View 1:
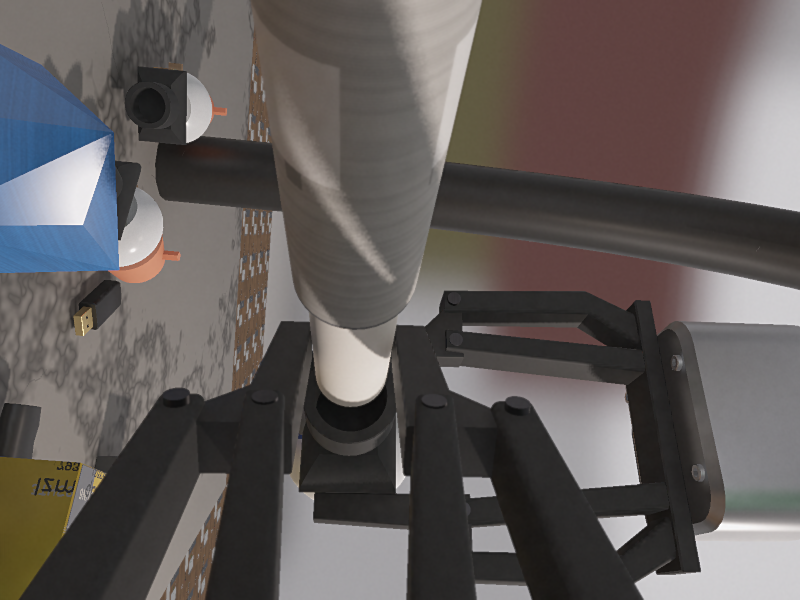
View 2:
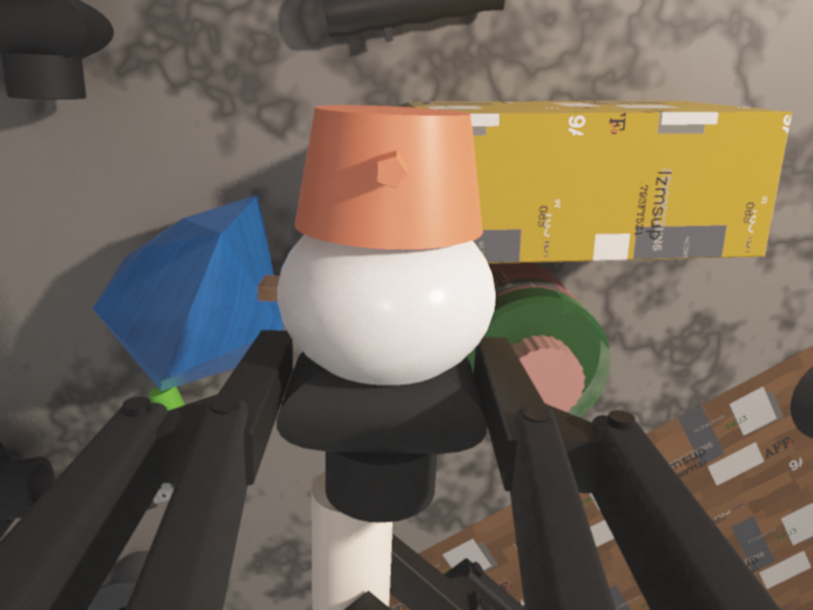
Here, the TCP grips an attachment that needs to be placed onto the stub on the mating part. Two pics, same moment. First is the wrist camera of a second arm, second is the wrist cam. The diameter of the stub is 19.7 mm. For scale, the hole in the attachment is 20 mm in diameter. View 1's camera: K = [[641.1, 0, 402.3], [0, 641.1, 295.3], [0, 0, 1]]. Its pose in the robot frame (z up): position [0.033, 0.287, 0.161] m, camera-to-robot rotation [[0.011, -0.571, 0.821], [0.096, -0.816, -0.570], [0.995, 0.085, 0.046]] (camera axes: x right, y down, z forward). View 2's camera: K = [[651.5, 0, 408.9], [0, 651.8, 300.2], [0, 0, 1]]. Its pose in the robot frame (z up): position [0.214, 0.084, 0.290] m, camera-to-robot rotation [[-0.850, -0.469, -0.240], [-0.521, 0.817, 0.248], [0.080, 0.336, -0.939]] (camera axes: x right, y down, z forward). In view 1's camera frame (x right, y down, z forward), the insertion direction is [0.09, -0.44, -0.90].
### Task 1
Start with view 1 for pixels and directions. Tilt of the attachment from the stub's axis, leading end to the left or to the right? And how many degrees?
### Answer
0 degrees
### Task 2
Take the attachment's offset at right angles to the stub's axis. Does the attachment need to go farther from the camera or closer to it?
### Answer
Farther from the camera, by 6.6 mm.
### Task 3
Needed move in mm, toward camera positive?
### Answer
-6.6 mm
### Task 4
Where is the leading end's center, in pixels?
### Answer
[351, 395]
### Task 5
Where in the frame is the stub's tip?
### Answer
[351, 372]
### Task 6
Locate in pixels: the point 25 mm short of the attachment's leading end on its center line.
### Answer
[350, 419]
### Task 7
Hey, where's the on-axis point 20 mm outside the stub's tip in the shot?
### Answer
[350, 393]
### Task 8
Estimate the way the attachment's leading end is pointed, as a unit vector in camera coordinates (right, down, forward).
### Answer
[0.09, -0.44, -0.90]
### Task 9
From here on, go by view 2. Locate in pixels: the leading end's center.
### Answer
[380, 488]
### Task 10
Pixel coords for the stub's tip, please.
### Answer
[352, 487]
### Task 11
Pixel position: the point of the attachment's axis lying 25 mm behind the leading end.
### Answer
[383, 395]
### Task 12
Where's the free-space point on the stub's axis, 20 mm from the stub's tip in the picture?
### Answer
[354, 414]
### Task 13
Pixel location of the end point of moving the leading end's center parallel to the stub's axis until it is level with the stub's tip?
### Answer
[380, 488]
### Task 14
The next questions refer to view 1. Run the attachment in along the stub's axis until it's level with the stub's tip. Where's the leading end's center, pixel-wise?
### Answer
[351, 395]
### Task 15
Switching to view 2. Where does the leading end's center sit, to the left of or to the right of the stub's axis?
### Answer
right
